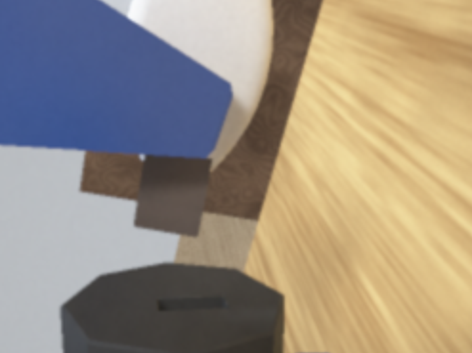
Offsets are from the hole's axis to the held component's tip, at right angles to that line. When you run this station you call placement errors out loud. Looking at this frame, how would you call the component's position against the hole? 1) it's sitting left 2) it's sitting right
1

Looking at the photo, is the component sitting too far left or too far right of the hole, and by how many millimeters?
Too far left, 3.8 mm

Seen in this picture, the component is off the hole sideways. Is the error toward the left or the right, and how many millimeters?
Toward the left, 3.8 mm

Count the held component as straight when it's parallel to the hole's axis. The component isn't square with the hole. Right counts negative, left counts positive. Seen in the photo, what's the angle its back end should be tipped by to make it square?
11°

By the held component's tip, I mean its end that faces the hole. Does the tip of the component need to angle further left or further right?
Further right
